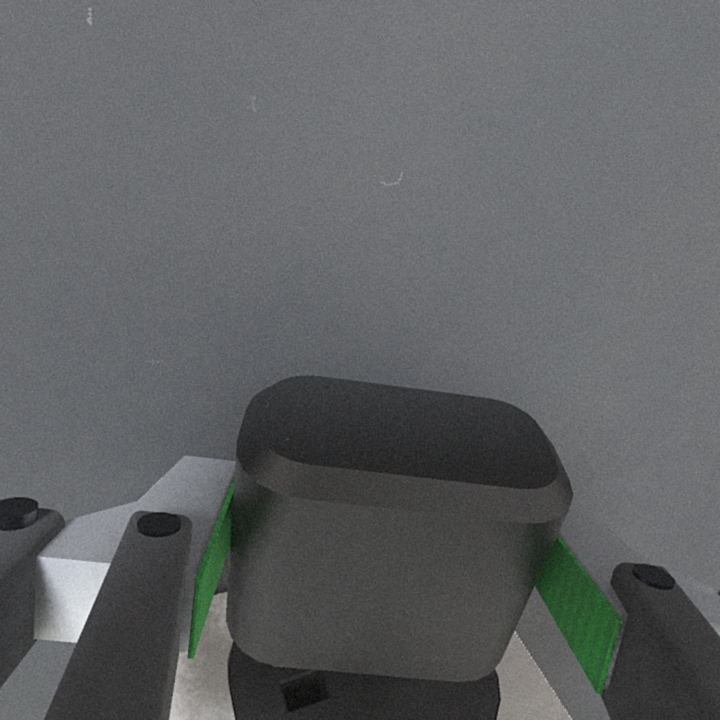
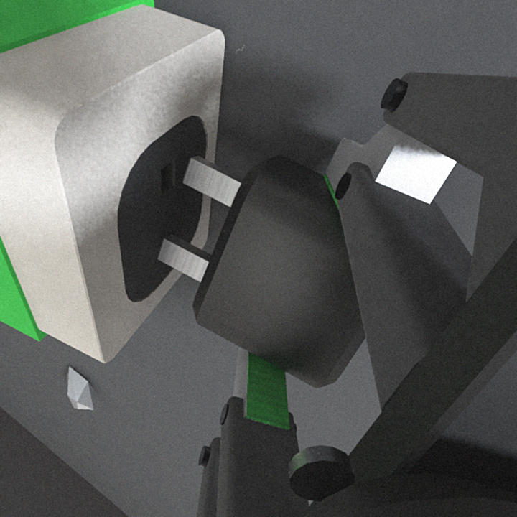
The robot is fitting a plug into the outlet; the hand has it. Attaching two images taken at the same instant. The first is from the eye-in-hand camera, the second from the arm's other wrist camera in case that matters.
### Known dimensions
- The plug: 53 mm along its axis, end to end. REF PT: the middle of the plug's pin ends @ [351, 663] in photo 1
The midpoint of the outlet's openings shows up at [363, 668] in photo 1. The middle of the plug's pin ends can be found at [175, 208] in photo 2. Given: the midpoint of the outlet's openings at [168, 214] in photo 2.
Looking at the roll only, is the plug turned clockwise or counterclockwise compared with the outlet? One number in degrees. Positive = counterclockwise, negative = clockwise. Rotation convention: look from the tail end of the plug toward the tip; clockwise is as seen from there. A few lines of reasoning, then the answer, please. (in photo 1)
Across its tip, its midline runs from [273, 656] to [428, 670]
Matched to the outlet, that would run from [274, 686] to [420, 643]
So it's rolled about 21° clockwise
=> -21
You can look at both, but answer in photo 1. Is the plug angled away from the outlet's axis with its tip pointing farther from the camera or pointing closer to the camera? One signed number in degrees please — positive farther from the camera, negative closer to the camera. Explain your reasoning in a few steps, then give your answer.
If it were straight, the plug would be seen about 30° from end-on
It's seen about 33° from end-on
Its tail end leans 33 - 30 = 3° farther from the camera, so its tip points closer to the camera
=> -3
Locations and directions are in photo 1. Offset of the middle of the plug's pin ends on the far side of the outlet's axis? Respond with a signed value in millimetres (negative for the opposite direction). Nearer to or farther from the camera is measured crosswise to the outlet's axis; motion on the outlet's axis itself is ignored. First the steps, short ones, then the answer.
Photo 1: tip at [351, 663], outlet at [363, 668]
Photo 2: tip at [175, 208], outlet at [168, 214]
Let g be the gap along the axis, d the offset away from photo 1's camera, and s the offset to the right in photo 1
s ≈ -2.1 mm
In photo 1 it looks 0.5 mm out along the axis: 0.5 g + 0.87 d + 0.02 s = 0.5
In photo 2 it looks 1.0 mm out along the axis: 0.91 g + 0.38 d + 0.14 s = 1.0
Solving: g = 1.5 mm, d = -0.3 mm
=> -0.3
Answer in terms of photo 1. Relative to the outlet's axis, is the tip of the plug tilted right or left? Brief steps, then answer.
Tip at [351, 663]
50 mm back along its center line: [404, 445]
If it were straight, that would be at [370, 453]
The difference has a component of 34.0 px right
At about 7.36 px/mm, that's 34.0 / 7.36 = 4.6 mm
Its tail end leans asin(4.6 / 50) = 5° that way, so its tip points left
=> left
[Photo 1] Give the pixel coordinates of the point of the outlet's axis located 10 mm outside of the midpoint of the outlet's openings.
[366, 635]
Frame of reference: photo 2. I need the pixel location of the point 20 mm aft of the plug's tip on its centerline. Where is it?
[246, 245]
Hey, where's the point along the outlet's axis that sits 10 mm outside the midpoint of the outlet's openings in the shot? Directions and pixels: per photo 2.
[203, 229]
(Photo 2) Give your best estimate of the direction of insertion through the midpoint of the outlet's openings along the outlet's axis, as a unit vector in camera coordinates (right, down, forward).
[-0.90, -0.39, 0.18]
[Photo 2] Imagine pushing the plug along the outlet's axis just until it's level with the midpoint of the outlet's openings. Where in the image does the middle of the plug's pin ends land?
[169, 206]
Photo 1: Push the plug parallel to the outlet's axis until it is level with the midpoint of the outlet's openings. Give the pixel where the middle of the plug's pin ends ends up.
[351, 668]
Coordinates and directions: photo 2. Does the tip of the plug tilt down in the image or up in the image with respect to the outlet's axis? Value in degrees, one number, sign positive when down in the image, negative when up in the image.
-4
